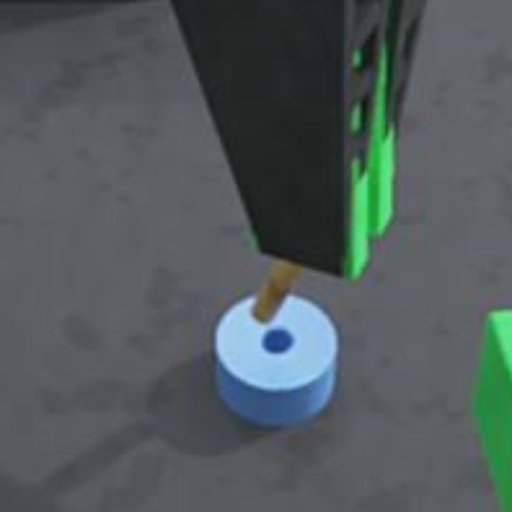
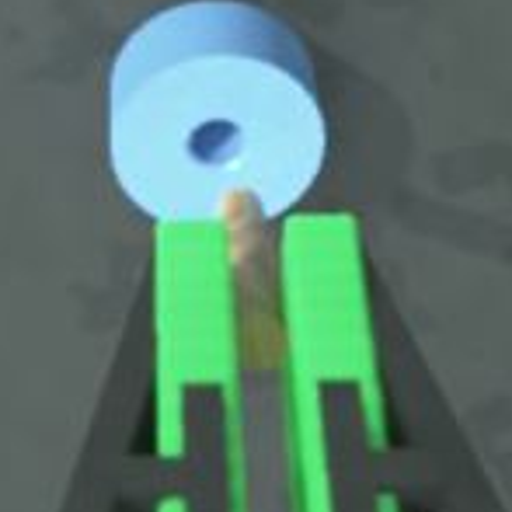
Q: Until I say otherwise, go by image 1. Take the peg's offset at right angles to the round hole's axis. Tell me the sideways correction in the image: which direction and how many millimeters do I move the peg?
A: Right, 2.3 mm
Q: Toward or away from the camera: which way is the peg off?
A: Toward the camera
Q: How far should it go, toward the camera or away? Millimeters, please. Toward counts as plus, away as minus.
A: -0.7 mm
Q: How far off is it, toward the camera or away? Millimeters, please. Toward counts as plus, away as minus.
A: +0.7 mm
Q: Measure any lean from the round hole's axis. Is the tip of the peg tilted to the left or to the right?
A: The tip is tilted to the left.
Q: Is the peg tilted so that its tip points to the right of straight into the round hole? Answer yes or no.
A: no
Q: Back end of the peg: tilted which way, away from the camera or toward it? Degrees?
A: Toward the camera, 7°
